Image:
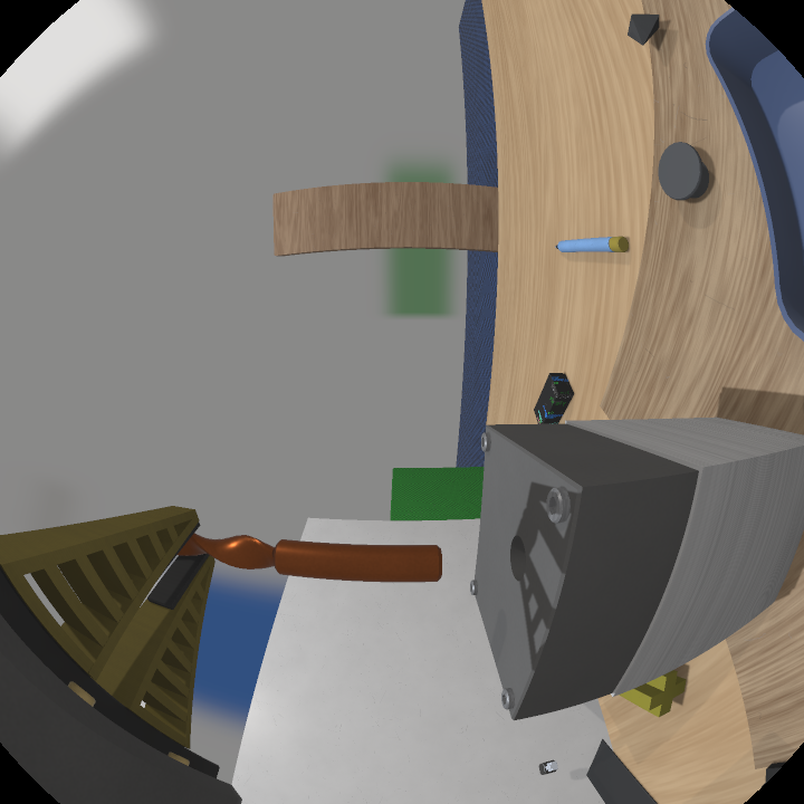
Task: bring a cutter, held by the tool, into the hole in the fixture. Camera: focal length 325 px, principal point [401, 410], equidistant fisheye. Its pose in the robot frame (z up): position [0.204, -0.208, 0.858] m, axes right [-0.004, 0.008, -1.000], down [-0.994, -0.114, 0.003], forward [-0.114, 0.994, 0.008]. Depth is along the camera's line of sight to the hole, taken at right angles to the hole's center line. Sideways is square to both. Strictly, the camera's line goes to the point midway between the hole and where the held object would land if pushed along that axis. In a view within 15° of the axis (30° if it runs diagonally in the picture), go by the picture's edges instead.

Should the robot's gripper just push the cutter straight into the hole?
Yes. It's lined up and straight, so guide it straight in.
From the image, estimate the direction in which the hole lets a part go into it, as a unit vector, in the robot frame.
[0.00, 0.00, -1.00]
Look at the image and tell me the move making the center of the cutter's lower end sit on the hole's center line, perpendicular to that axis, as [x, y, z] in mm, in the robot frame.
[0.3, -0.8, 0.0]
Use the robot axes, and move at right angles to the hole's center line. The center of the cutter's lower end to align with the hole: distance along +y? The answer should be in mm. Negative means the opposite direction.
-1
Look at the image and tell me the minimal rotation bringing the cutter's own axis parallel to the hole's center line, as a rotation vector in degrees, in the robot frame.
[0, 0, 0]
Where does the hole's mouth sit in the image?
[517, 558]
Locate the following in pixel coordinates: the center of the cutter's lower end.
[440, 563]
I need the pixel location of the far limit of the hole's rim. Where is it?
[510, 558]
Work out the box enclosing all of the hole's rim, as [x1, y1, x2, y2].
[510, 535, 525, 581]
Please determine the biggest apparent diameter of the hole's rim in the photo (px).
46
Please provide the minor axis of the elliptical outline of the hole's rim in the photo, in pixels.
15
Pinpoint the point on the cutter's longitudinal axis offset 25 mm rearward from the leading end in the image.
[345, 562]
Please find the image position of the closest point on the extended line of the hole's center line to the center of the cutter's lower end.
[441, 563]
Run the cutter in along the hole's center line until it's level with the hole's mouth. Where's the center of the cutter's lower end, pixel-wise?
[516, 557]
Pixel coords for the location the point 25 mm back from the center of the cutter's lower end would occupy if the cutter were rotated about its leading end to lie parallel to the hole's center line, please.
[345, 562]
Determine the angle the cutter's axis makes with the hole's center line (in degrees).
0
